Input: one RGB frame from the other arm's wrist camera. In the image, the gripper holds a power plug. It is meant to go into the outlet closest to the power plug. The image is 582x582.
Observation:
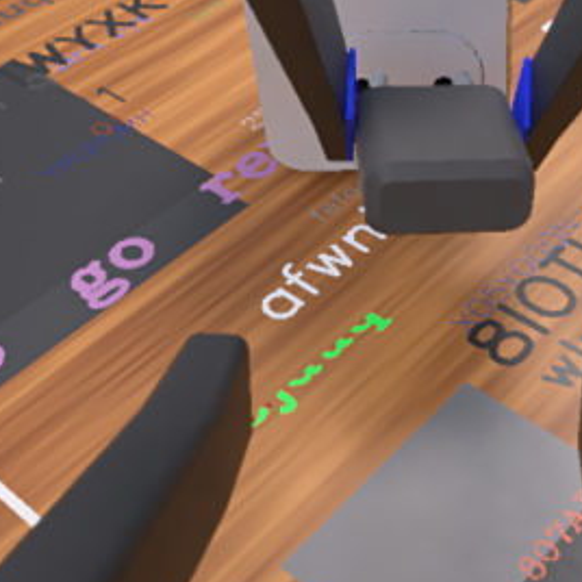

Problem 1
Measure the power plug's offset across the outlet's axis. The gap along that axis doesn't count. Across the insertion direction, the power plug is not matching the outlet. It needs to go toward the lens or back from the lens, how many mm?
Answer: Back from the lens, 5 mm.

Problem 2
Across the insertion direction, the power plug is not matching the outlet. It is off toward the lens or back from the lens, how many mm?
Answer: Toward the lens, 5 mm.

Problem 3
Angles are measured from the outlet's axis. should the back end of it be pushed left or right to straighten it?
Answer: left

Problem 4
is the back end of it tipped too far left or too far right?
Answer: right

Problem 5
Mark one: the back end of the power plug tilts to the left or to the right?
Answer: right

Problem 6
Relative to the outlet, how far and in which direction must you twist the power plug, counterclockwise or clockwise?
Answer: Twist it 5° counterclockwise.

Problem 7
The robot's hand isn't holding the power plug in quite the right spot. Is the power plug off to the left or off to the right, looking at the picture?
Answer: It's off to the right.

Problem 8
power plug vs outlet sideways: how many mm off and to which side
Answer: 4 mm, right

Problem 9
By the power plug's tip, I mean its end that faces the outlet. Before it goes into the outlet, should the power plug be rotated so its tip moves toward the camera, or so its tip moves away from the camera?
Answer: It should be rotated so its tip moves toward the camera.
